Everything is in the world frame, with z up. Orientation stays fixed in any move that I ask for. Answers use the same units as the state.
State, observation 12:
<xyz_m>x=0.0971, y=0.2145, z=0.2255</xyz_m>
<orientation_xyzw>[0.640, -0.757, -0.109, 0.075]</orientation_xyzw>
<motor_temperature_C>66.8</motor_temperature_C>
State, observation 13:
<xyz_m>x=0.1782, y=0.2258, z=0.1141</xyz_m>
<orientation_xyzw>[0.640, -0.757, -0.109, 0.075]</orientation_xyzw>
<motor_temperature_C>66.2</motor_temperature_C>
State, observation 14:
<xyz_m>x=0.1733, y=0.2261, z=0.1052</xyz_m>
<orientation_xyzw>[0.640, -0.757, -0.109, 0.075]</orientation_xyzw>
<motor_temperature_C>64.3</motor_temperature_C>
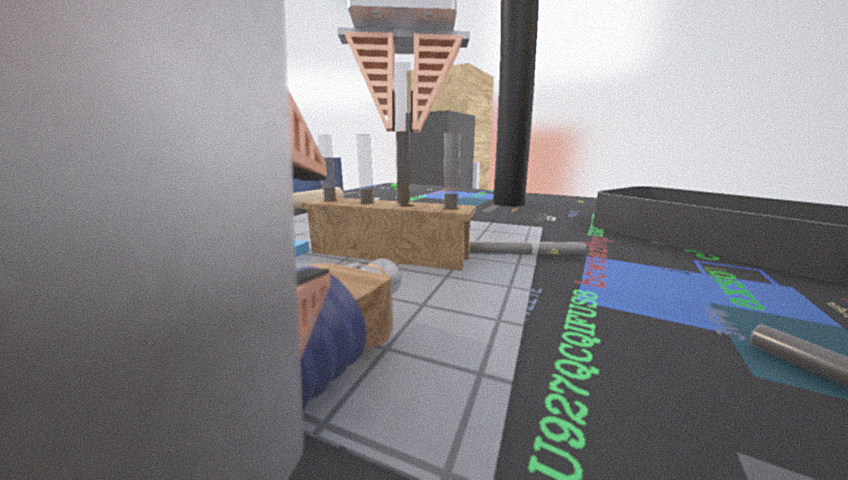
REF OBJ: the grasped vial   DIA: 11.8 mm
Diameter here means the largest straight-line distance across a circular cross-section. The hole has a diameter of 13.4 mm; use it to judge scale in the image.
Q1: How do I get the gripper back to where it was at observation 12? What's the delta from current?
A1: x=-0.0762, y=-0.0116, z=0.1203

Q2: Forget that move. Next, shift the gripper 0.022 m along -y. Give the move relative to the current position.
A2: x=0.0000, y=-0.0220, z=0.0000
